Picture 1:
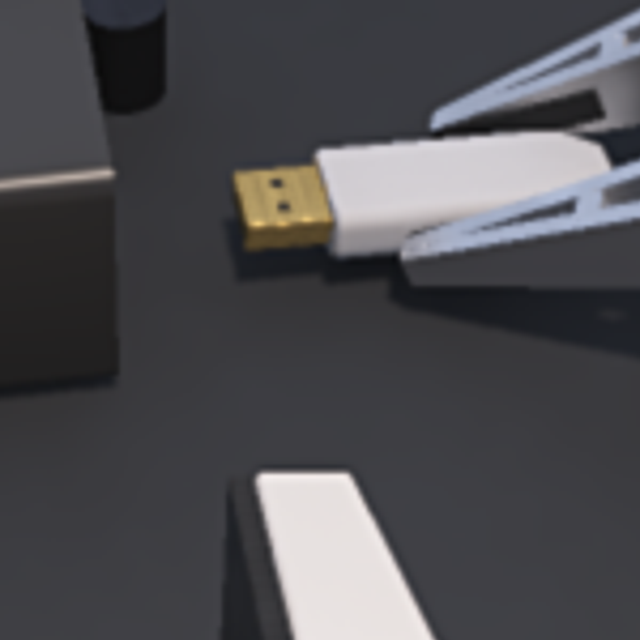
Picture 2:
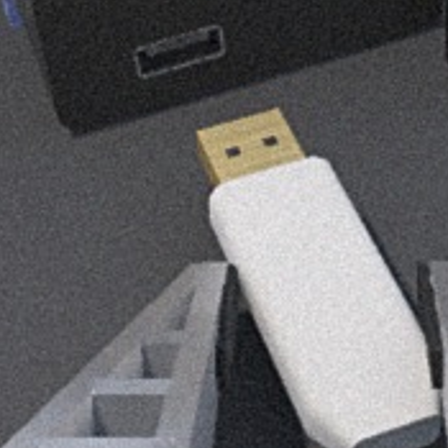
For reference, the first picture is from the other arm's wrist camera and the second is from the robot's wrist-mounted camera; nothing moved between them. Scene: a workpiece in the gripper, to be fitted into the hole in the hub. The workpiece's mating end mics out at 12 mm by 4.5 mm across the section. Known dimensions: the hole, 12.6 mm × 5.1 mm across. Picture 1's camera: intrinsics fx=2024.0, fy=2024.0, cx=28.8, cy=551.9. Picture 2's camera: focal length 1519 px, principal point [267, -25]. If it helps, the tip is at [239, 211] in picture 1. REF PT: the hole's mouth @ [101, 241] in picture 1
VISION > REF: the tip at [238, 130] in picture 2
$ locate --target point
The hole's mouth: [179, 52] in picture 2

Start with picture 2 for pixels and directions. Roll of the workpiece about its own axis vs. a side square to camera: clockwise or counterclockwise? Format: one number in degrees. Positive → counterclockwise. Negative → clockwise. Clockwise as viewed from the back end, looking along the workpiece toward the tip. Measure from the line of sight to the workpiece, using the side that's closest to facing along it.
-16
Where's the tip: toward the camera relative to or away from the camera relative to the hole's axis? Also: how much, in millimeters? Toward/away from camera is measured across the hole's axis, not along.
0.1 mm toward
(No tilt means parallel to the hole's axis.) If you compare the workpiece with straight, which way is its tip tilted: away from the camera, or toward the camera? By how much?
Toward the camera, 2 degrees
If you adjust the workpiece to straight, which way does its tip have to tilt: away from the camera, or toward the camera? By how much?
Away from the camera, 2 degrees
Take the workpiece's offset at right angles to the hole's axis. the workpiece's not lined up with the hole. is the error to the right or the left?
to the right
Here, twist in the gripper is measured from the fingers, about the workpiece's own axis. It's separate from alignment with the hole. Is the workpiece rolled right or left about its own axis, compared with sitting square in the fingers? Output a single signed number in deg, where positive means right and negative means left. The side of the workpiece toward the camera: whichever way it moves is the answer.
0
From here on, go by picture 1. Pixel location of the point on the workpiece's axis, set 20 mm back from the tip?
[379, 199]
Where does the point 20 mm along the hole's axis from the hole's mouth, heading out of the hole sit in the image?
[242, 226]
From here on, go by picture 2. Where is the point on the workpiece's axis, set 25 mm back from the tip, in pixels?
[305, 262]
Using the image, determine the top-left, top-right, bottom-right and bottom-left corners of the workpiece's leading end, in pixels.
[195, 130], [278, 107], [279, 130], [197, 153]
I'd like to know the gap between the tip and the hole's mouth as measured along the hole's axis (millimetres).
20.0
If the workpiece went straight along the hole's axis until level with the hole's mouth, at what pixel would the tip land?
[194, 44]
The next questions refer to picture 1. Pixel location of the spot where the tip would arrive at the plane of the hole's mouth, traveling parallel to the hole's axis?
[98, 226]
